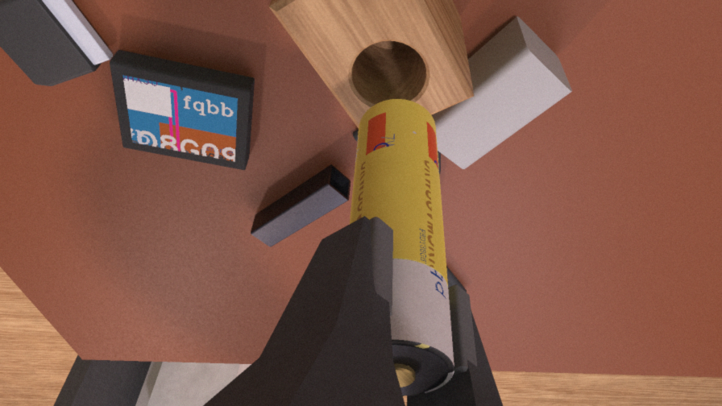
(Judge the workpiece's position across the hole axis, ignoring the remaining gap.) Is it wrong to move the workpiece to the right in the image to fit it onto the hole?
Yes

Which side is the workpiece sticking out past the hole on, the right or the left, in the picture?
right

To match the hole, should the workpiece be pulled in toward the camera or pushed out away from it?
Pulled in

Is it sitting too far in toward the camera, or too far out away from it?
Too far out away from it
